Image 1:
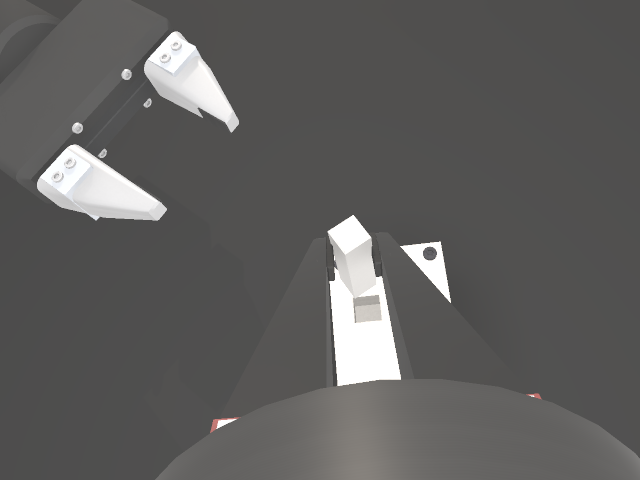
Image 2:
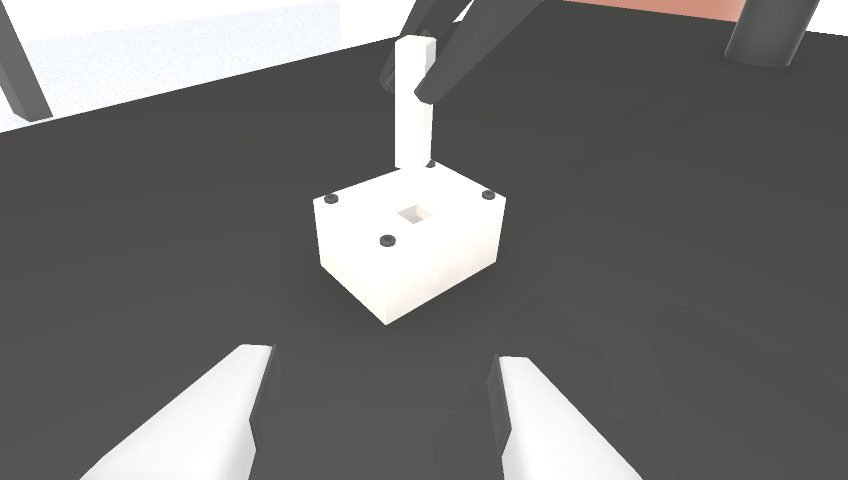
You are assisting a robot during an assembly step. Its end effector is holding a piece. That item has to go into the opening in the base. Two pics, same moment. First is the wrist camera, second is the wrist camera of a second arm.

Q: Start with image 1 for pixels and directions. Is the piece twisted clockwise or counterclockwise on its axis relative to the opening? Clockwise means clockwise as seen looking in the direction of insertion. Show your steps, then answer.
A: Across its lower end, its midline runs from (349, 288) to (367, 275)
Matched to the opening, that would run from (347, 283) to (369, 280)
So it's rolled about 29° counterclockwise
Answer: counterclockwise
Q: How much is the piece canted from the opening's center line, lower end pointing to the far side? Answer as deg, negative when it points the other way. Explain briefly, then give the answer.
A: If it were straight, the piece would be seen about 21° from end-on
It's seen about 21° from end-on
Its upper end leans 21 - 21 = 0°
Answer: 0
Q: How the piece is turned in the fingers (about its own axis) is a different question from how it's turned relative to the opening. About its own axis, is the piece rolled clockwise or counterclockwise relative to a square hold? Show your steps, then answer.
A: Across its lower end, its midline runs from (349, 288) to (367, 275)
Square in the fingers, that would run from (347, 283) to (369, 280)
So it's rolled about 29° counterclockwise
Answer: counterclockwise
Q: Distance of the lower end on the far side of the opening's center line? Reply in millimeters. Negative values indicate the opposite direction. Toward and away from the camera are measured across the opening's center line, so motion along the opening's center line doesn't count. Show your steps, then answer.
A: Image 1: lower end at (358, 282), opening at (367, 308)
Image 2: lower end at (412, 165), opening at (415, 213)
Let g be the gap along the axis, d the offset away from image 1's camera, and s the offset to the right in image 1
s ≈ -1.4 mm
In image 1 it looks 10.5 mm out along the axis: 0.31 g + 0.95 d + 0.01 s = 10.5
In image 2 it looks 17.8 mm out along the axis: 0.85 g - 0.38 d + 0.37 s = 17.8
Solving: g = 23.1 mm, d = 3.5 mm
Answer: +3.5
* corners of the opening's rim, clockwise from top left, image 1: (352, 297), (378, 294), (381, 319), (355, 322)
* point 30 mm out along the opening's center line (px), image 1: (362, 283)
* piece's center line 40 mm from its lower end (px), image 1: (350, 238)
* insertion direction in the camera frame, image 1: [0.13, 0.42, 0.90]
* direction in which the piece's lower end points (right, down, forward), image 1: [0.13, 0.42, 0.90]
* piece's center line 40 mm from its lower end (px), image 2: (415, 51)
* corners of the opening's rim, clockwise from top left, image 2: (395, 211), (416, 203), (434, 214), (413, 223)
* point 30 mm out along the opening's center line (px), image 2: (417, 144)
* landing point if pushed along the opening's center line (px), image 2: (411, 217)
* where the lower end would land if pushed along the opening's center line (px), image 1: (362, 301)
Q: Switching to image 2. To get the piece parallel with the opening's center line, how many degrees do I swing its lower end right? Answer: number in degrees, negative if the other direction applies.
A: 0
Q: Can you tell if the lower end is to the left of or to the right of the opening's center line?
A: left
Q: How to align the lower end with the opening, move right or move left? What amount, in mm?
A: right, 1.4 mm
